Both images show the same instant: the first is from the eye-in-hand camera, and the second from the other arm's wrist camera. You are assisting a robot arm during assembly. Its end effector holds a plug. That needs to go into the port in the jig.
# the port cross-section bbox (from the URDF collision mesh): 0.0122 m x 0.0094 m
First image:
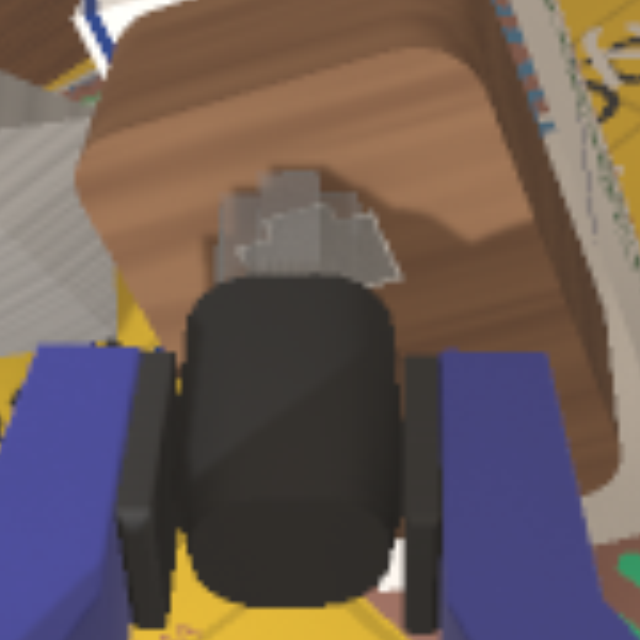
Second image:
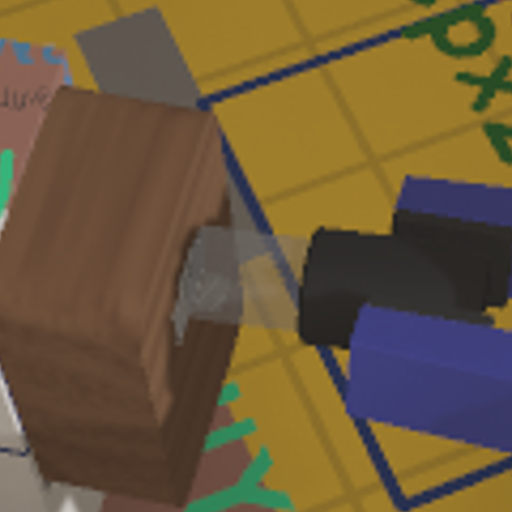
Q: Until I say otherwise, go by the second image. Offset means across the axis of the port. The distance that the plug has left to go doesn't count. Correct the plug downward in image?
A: Yes
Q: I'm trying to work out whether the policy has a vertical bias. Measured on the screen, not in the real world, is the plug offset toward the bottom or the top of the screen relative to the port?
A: Top
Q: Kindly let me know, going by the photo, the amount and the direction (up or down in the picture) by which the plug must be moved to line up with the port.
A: Down, 3 mm
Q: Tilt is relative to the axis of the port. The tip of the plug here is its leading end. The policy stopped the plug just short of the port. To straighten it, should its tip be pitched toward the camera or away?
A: Its tip should be pitched away from the camera.
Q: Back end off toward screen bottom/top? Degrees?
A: Toward screen top, 4°
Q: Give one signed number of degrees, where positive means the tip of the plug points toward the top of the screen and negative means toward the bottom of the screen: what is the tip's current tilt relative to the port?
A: -4
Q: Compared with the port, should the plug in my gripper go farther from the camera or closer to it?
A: It should go farther from the camera.
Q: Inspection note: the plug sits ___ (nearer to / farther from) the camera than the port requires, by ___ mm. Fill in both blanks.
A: Nearer to, 5 mm
